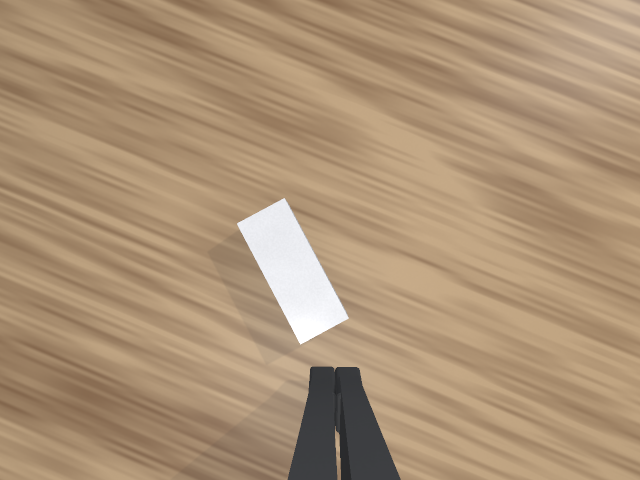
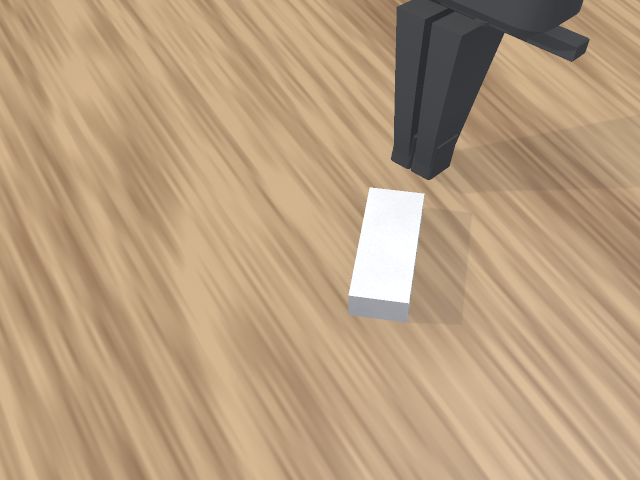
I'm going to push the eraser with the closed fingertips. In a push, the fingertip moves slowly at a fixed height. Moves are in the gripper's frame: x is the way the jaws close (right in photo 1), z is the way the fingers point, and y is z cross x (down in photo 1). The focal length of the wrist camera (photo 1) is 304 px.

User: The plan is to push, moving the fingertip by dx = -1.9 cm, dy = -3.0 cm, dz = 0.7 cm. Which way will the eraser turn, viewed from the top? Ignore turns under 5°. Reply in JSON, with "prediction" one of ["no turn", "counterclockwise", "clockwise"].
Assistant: {"prediction": "clockwise"}
